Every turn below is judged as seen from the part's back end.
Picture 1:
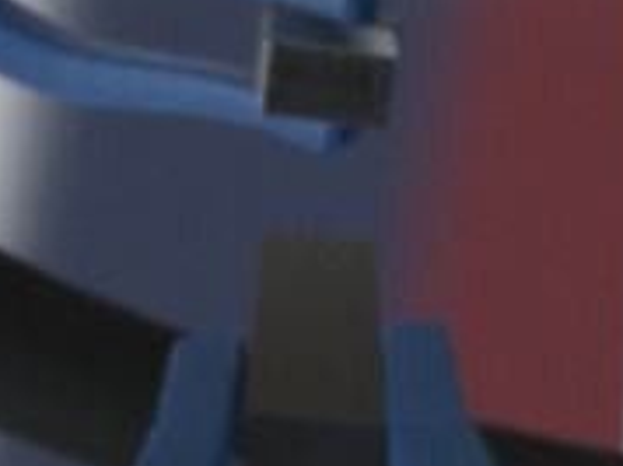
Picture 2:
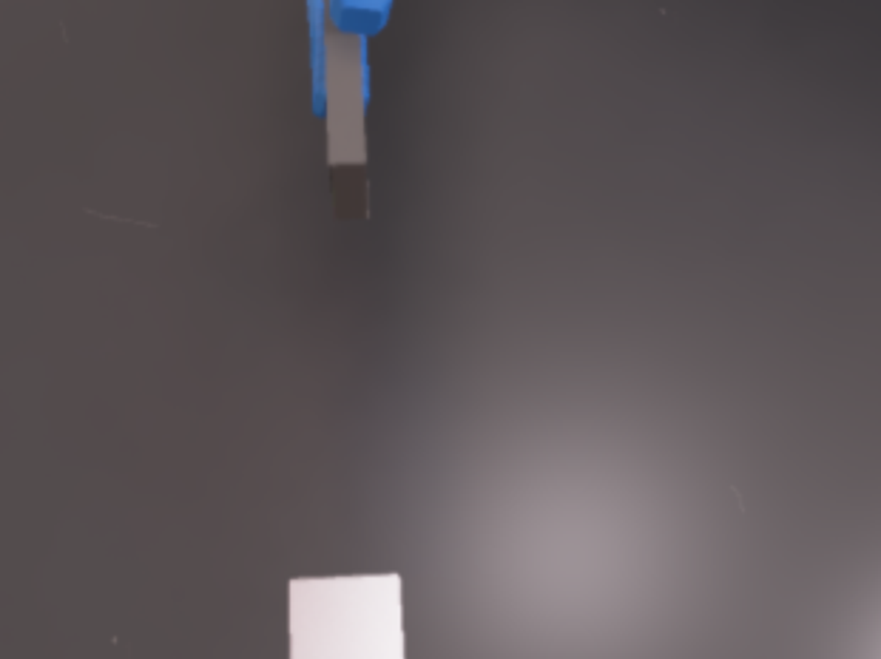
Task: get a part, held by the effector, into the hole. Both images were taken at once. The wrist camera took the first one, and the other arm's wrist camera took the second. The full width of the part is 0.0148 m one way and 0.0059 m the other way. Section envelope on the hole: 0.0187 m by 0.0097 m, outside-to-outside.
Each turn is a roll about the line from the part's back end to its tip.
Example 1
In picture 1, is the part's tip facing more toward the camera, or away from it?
Away
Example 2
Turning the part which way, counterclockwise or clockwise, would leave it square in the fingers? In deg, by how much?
Counterclockwise, 12 deg
